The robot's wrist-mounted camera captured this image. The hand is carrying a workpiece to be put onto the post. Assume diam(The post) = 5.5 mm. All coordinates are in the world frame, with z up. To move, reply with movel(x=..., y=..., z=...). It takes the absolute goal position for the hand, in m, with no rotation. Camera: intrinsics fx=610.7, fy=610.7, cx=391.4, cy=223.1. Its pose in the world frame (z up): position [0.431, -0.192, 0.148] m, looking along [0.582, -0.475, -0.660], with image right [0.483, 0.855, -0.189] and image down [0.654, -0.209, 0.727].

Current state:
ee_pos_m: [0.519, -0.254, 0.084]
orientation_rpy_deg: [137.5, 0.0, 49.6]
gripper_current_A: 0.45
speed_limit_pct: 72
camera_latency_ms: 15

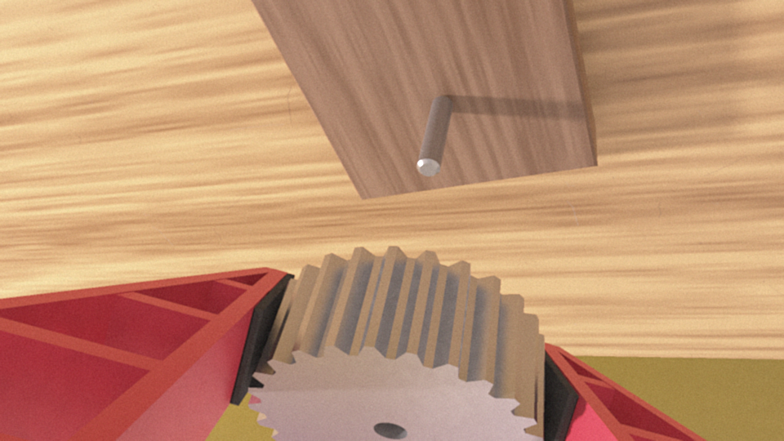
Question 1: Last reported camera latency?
15 ms
